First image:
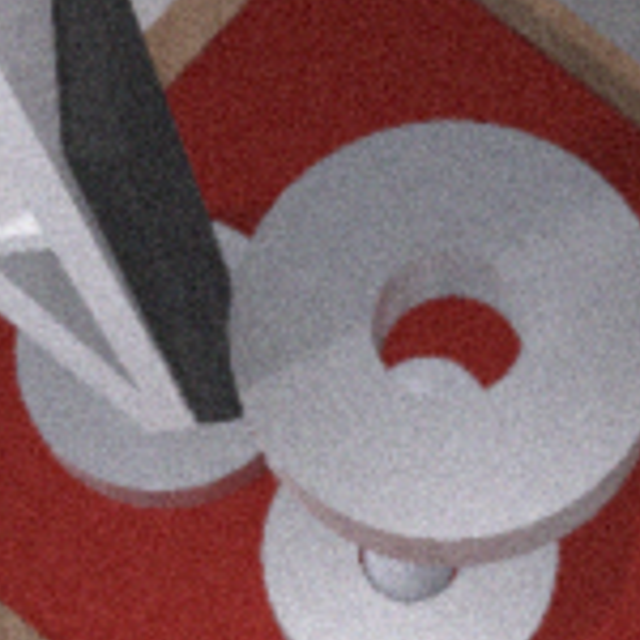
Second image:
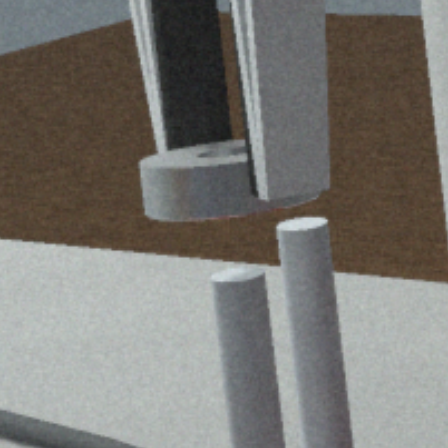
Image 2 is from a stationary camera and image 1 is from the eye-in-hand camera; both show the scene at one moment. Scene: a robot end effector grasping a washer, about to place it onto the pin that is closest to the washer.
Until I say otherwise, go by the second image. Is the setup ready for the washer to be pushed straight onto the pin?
Not yet. Tilt the washer's top 4 deg nearer to the camera, pivoting on its bottom. Shift the washer 1 mm to the left and 1 mm further from the camera. Then guide it straight on.

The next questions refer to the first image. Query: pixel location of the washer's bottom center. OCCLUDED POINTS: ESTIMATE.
x=452, y=364

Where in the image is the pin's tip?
x=428, y=415

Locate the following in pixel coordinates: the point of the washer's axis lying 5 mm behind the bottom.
x=449, y=334

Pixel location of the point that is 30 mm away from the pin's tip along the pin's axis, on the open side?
x=452, y=237

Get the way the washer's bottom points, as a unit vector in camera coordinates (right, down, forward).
[0.01, 0.26, 0.96]

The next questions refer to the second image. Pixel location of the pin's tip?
x=237, y=274

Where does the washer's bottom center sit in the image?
x=233, y=204

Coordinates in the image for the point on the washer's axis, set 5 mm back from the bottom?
x=229, y=164

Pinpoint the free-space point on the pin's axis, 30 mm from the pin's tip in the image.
x=209, y=40

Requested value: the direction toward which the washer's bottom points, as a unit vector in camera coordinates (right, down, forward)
[0.11, 0.99, 0.01]

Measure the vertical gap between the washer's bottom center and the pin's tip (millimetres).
9

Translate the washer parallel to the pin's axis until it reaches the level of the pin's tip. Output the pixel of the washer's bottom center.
x=242, y=275

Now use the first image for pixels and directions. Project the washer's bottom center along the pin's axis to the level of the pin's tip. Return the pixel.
x=445, y=409
